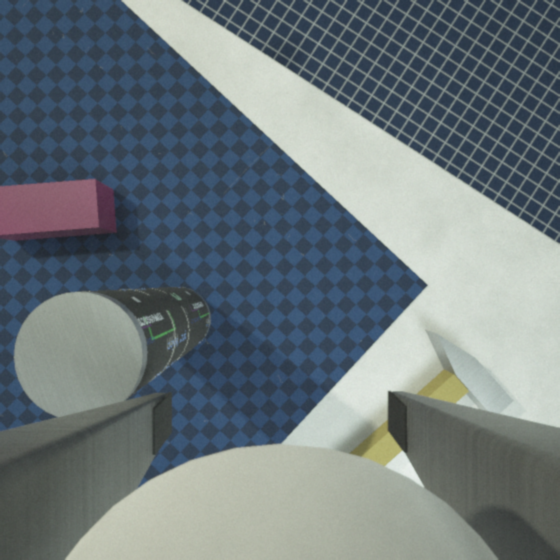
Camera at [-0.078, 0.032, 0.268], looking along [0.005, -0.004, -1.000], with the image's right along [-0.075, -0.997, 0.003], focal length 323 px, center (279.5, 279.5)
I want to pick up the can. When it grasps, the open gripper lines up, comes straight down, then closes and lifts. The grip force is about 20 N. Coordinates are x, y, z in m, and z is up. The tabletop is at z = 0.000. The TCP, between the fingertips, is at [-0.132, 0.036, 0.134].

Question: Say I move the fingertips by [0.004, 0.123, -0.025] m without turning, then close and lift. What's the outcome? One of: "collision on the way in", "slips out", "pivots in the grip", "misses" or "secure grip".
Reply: collision on the way in

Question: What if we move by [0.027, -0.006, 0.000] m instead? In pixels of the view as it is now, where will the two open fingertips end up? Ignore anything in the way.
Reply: [181, 346] and [396, 345]

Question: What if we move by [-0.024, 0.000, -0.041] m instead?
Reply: [200, 425] and [365, 424]

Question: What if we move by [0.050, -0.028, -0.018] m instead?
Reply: [235, 286] and [424, 285]

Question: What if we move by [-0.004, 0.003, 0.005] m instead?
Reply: [160, 427] and [384, 425]

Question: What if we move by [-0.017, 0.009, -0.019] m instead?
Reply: [168, 433] and [356, 431]

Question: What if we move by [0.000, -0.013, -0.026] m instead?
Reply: [215, 389] and [396, 387]

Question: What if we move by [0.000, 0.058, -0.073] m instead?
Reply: [119, 372] and [258, 371]

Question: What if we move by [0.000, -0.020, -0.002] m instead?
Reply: [222, 406] and [434, 404]
